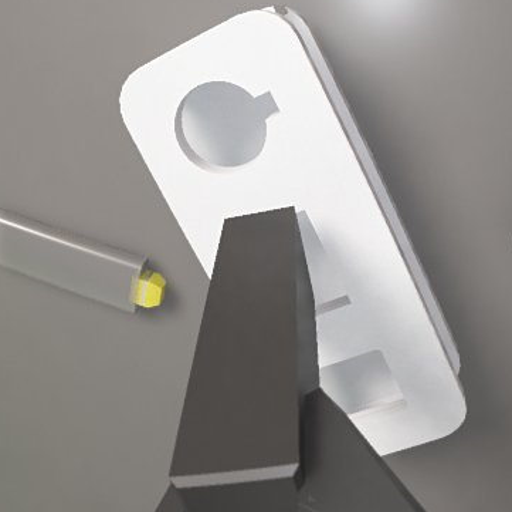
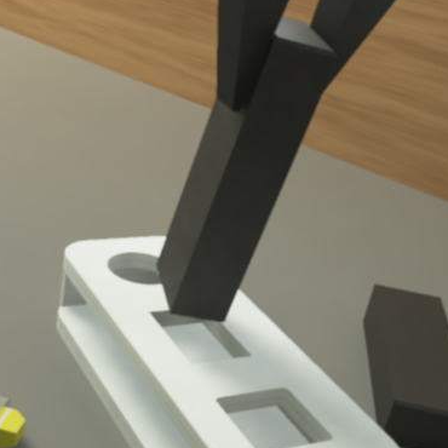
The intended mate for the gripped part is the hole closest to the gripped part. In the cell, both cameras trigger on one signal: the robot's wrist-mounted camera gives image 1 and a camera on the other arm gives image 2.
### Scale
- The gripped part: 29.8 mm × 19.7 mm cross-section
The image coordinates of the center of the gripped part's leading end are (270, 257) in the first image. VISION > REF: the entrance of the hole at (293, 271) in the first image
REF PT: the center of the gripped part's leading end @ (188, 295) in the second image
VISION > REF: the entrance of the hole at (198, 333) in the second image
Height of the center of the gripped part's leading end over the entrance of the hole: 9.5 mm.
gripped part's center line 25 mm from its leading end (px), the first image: (268, 304)
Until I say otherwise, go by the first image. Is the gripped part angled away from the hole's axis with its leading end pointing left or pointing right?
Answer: left
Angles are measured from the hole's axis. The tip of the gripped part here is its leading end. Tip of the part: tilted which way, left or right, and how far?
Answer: 9° to the left
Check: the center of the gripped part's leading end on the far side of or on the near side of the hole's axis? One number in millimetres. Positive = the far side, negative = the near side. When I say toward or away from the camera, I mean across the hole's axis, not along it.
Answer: -7
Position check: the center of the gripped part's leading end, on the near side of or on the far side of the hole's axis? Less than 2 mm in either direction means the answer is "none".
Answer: near side
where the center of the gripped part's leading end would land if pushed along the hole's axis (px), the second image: (183, 318)
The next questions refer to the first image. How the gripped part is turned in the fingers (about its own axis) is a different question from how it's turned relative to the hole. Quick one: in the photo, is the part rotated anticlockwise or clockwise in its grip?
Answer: It's rotated clockwise in its grip.
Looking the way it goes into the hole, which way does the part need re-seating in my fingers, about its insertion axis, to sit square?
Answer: Counterclockwise
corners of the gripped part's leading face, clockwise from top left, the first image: (229, 219), (291, 208), (309, 292), (251, 302)
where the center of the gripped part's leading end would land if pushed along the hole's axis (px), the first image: (276, 243)
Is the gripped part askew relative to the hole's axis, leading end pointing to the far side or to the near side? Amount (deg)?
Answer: 0°
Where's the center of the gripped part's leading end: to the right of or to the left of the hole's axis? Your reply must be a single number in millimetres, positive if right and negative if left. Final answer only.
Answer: -8
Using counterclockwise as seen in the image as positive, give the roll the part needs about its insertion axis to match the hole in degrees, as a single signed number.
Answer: 15
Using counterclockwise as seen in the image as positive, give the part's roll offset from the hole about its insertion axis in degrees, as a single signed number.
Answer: -15
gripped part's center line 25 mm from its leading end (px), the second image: (211, 234)
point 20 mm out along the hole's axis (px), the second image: (209, 282)
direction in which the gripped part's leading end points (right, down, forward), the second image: [-0.28, 0.81, 0.51]
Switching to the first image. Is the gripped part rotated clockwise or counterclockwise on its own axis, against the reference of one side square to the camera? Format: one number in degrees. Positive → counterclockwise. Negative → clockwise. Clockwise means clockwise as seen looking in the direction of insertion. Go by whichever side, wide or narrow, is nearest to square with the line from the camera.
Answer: +15
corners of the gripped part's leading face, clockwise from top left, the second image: (158, 269), (203, 277), (219, 322), (171, 314)
